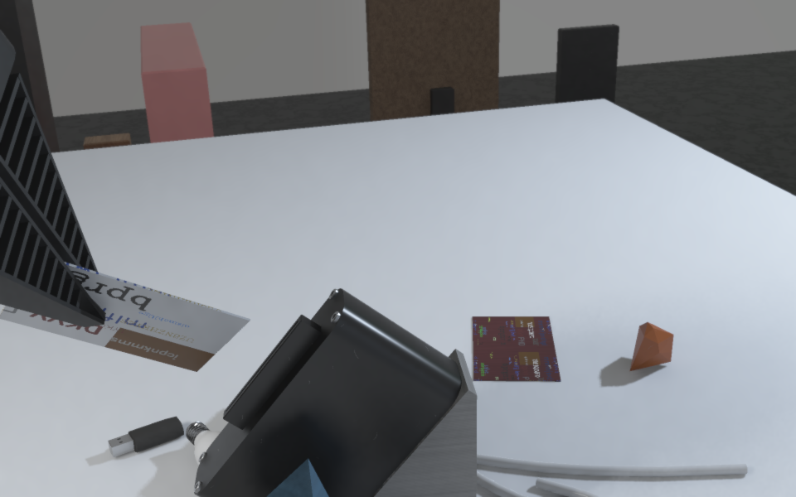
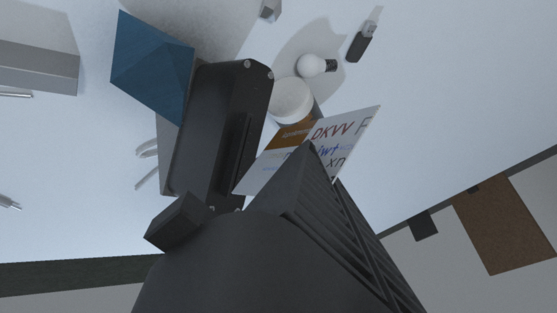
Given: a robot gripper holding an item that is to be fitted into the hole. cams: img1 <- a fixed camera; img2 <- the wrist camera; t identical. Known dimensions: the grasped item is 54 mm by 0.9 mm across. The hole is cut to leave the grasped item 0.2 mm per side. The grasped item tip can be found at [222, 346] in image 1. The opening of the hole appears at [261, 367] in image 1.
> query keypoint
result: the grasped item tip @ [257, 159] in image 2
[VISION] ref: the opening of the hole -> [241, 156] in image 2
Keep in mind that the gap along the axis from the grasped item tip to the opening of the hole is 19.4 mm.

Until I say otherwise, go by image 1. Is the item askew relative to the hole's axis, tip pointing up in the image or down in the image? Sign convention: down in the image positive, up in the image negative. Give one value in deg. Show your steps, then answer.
Tip at [222, 346]
50 mm back along its center line: [107, 313]
If it were straight, that would be at [119, 285]
The difference has a component of 29.9 px down in the image
At about 2.53 px/mm, that's 29.9 / 2.53 = 11.8 mm
Its tail end leans asin(11.8 / 50) = 14° that way, so its tip points up in the image
Final answer: -14
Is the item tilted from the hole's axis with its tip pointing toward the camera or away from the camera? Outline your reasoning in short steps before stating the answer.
If it were straight, the item would be seen about 78° from end-on
It's seen about 72° from end-on
Its tail end leans 78 - 72 = 6° toward the camera, so its tip points away from the camera
Final answer: Away
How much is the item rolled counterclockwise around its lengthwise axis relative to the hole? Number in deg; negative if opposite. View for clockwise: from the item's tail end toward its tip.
-30
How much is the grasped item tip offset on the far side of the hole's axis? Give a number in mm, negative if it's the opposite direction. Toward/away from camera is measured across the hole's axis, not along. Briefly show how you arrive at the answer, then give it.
Image 1: tip at [222, 346], hole at [261, 367]
Image 2: tip at [257, 159], hole at [241, 156]
Let g be the gap along the axis, d the offset away from image 1's camera, and s the offset downward in image 1
s ≈ 1.0 mm
In image 1 it looks 18.5 mm out along the axis: 0.97 g + 0.26 d = 18.5
In image 2 it looks 10.2 mm out along the axis: 0.58 g + 0.72 d - 0.38 s = 10.2
Solving: g = 19.3 mm, d = -0.9 mm
Final answer: -0.9
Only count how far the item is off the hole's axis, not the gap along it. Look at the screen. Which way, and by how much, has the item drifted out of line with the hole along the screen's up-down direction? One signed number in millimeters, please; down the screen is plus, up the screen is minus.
+1.0 mm
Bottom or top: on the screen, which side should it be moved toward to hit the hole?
top
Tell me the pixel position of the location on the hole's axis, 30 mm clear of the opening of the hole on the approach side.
[202, 332]
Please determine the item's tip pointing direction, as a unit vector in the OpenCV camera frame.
[0.84, 0.31, 0.45]
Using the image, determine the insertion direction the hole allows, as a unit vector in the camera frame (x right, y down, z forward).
[0.79, 0.53, 0.31]
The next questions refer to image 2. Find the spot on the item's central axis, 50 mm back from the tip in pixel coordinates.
[302, 155]
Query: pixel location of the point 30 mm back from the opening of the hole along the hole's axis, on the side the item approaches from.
[268, 163]
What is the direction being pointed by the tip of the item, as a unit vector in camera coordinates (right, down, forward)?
[-0.51, 0.05, 0.86]
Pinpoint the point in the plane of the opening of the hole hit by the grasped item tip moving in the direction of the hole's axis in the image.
[239, 155]
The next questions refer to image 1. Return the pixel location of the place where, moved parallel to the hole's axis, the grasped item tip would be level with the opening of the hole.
[260, 369]
